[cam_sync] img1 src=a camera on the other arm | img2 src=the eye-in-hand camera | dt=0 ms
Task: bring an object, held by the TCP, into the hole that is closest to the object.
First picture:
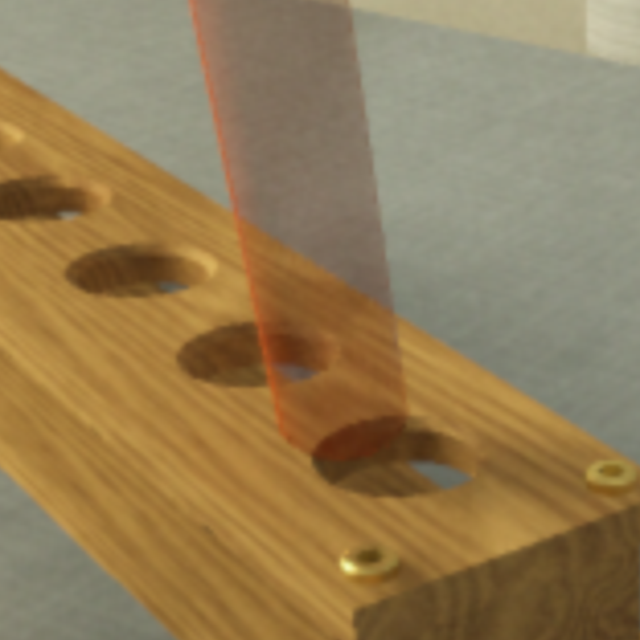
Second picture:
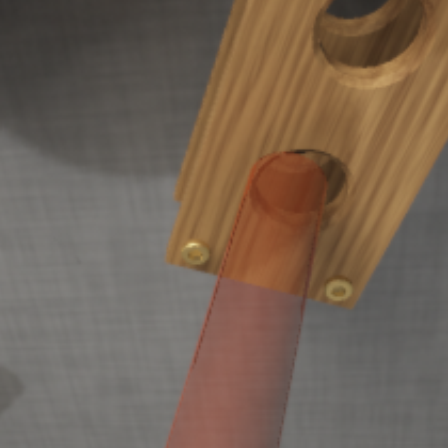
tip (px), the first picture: [345, 423]
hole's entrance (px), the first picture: [401, 454]
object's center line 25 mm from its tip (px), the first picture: [313, 245]
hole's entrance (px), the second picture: [302, 193]
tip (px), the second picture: [288, 180]
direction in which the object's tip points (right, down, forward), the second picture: [0.28, -0.65, 0.70]
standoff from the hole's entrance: 3.7 mm
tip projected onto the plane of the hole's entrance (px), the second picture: [287, 169]
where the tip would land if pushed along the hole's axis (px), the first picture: [347, 451]

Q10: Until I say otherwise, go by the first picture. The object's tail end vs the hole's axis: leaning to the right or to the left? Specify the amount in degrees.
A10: 4° left

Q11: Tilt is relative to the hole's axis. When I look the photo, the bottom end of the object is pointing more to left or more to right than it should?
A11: right

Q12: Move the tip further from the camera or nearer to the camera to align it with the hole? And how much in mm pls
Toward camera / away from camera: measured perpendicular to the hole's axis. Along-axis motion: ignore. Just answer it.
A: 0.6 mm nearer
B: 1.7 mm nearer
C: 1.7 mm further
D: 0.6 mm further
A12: B

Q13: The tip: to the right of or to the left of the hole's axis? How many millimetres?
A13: 6.3 mm left

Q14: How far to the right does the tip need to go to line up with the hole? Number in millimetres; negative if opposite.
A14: 6.3

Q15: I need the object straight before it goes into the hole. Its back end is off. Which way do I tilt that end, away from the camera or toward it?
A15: Away from the camera.

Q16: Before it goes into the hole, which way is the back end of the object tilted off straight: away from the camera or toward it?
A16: The back end is tilted 12° toward the camera.
